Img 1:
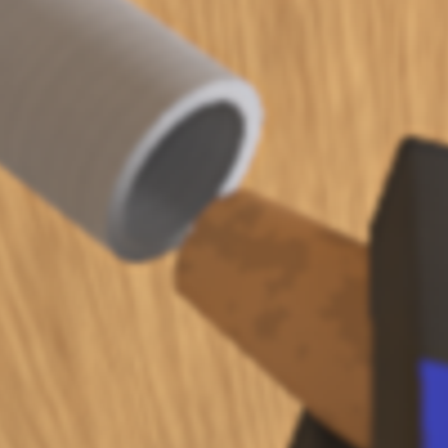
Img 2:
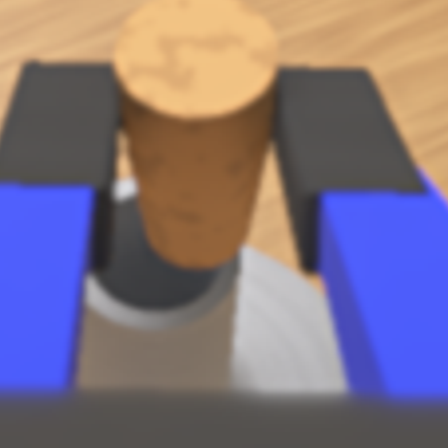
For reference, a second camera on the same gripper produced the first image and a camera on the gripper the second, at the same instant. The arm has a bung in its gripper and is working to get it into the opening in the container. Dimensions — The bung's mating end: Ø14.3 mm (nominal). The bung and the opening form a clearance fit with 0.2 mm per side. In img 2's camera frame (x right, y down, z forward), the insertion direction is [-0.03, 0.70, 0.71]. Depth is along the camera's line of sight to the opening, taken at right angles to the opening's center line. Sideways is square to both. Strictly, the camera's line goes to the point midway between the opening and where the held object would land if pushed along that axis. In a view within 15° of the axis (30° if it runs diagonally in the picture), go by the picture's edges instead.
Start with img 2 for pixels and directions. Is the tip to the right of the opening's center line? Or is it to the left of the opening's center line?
right

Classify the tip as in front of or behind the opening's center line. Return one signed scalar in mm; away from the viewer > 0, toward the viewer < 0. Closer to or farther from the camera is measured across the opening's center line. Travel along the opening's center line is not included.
+0.6

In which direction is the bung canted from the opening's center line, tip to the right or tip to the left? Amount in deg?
right, 2 deg

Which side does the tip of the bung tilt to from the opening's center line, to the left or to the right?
right
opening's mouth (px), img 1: (186, 173)
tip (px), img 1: (215, 242)
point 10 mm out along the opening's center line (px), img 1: (270, 235)
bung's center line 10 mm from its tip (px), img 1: (304, 301)
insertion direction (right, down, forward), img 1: [-0.76, -0.51, 0.40]
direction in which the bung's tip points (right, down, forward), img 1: [-0.79, -0.47, 0.39]
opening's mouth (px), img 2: (154, 249)
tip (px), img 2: (198, 223)
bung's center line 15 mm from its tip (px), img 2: (197, 136)
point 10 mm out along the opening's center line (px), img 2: (156, 198)
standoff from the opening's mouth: 4.7 mm
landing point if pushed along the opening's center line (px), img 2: (196, 247)
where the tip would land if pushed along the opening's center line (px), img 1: (176, 213)
